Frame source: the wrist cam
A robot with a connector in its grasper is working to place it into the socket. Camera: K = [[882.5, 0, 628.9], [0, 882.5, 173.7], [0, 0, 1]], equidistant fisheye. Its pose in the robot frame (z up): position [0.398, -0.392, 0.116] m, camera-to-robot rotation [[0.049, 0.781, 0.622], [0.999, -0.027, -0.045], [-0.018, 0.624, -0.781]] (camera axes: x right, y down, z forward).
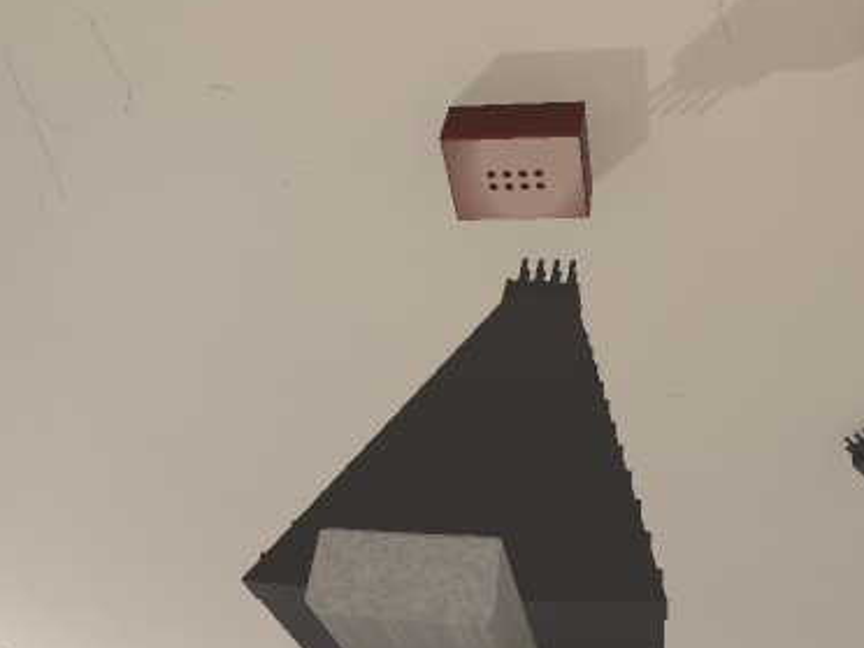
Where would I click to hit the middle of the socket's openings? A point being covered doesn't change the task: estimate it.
[515, 180]
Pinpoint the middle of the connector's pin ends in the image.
[550, 266]
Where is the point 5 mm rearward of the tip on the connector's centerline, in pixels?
[545, 289]
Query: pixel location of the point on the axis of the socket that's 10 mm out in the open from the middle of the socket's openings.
[508, 222]
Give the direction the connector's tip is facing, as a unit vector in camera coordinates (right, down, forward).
[0.08, -0.64, 0.76]
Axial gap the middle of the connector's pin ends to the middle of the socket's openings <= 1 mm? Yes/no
No
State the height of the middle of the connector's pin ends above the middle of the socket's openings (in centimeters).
0.79 cm
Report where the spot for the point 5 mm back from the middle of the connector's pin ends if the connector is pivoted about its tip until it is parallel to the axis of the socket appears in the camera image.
[547, 289]
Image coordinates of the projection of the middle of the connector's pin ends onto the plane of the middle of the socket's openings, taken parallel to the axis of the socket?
[554, 233]
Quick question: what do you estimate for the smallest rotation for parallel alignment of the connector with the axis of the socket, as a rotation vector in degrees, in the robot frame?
[-4, -1, 0]
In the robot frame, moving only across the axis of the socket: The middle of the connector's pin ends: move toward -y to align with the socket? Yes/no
Yes
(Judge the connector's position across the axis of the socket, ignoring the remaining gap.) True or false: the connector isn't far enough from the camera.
False
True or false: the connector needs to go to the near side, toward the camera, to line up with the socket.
True
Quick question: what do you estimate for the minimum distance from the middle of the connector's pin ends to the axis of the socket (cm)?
1.24 cm
